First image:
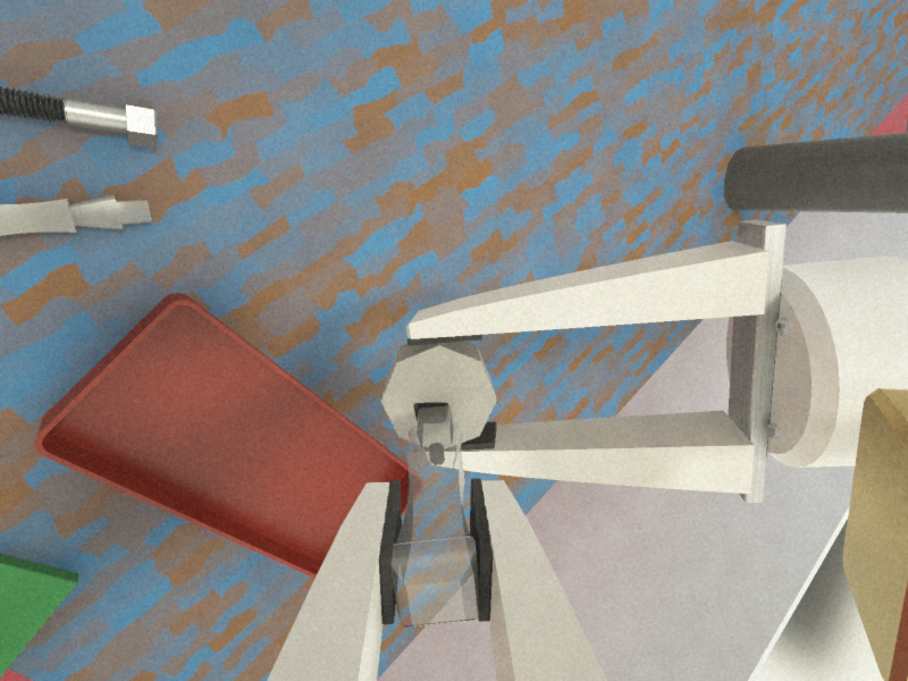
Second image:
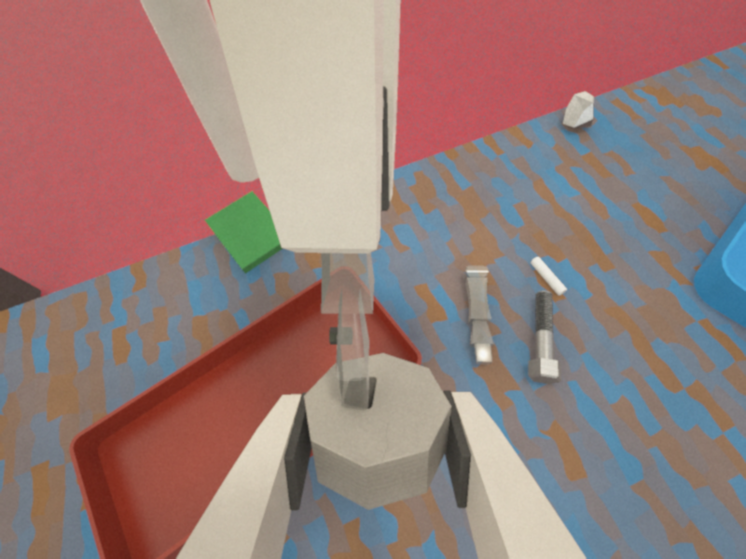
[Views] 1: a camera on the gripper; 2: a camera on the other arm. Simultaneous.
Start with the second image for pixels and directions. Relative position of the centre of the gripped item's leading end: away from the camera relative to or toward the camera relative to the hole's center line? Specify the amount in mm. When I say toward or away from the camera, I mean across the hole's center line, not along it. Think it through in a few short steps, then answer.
The second image: tip at (355, 395), hole at (360, 391)
The first image: tip at (435, 416), hole at (431, 412)
Let g be the gap along the axis, d the offset away from the second image's camera, and s the offset to the right in the second image
s ≈ -1.4 mm
In the second image it looks -0.8 mm out along the axis: 0.71 g + 0.7 d + 0.01 s = -0.8
In the first image it looks 1.6 mm across the axis (right is positive): -0.97 d - 0.23 s = 1.6
Solving: g = 0.2 mm, d = -1.3 mm
Answer: Toward, 1.3 mm

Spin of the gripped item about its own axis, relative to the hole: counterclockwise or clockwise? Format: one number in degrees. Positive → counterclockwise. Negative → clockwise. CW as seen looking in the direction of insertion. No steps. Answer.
+6
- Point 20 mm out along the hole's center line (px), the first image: (430, 444)
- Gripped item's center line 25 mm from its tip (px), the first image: (436, 455)
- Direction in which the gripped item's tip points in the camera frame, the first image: [-0.04, -0.30, 0.95]
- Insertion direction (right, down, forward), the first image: [-0.04, -0.32, 0.95]
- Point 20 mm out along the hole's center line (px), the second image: (356, 331)
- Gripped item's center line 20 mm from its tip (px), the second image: (352, 334)
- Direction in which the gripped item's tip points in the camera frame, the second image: [0.02, 0.88, 0.48]
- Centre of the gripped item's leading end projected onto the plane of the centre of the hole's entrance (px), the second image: (355, 395)
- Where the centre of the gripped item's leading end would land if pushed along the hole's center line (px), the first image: (435, 415)

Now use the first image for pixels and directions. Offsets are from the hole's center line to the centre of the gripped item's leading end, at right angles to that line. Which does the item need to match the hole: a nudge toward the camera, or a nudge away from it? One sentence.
It needs a nudge toward the camera.

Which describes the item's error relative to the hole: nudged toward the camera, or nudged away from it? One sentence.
It's nudged away from the camera.
